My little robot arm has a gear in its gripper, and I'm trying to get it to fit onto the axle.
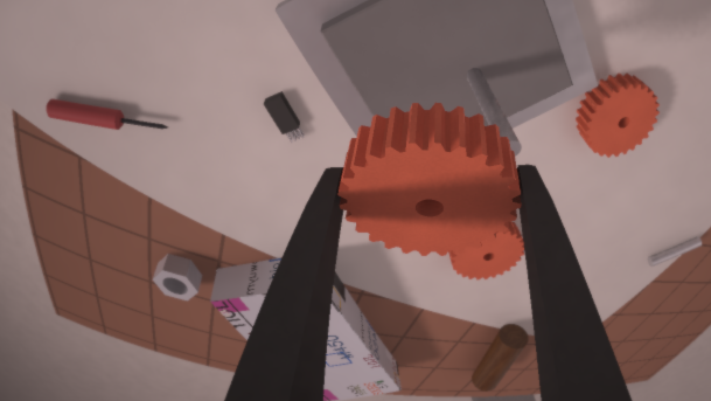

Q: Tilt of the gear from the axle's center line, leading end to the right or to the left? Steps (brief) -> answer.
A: Leading end at (430, 168)
10 mm back along its center line: (429, 192)
If it were straight, that would be at (435, 188)
The difference has a component of 6.8 px to the left
At about 3.28 px/mm, that's 6.8 / 3.28 = 2.1 mm
Its back end leans asin(2.1 / 10) = 12° that way, so its leading end points to the right
Answer: Right
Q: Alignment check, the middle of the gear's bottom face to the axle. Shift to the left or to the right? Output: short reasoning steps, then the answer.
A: Leading end at (430, 168), axle at (511, 149)
Gap along the axis ≈ 20.5 mm
Pushed straight on, it lands at (422, 132)
Its miss has a component of 77.9 px to the left
Scale that way ≈ 2.72 px/mm
Offset = 77.9 / 2.72 = 28.6 mm
Answer: Right
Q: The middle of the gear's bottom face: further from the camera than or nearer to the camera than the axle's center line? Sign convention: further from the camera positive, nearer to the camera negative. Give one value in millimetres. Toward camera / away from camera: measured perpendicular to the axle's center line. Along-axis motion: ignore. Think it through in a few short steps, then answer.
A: Leading end at (430, 168), axle at (511, 149)
Gap along the axis ≈ 20.5 mm
Pushed straight on, it lands at (422, 132)
Its miss has a component of 46.9 px nearer to the camera
Scale that way ≈ 2.16 px/mm
Offset = 46.9 / 2.16 = 21.7 mm
Answer: -21.7
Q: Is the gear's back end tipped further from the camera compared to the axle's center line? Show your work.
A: Leading end at (430, 168)
10 mm back along its center line: (429, 192)
If it were straight, that would be at (435, 188)
The difference has a component of 2.3 px further from the camera
At about 2.49 px/mm, that's 2.3 / 2.49 = 0.9 mm
Its back end leans asin(0.9 / 10) = 5° that way, so its leading end points nearer to the camera
Answer: Yes
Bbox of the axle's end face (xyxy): [501, 140, 521, 157]
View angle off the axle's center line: 40°
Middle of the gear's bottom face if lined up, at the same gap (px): (528, 183)
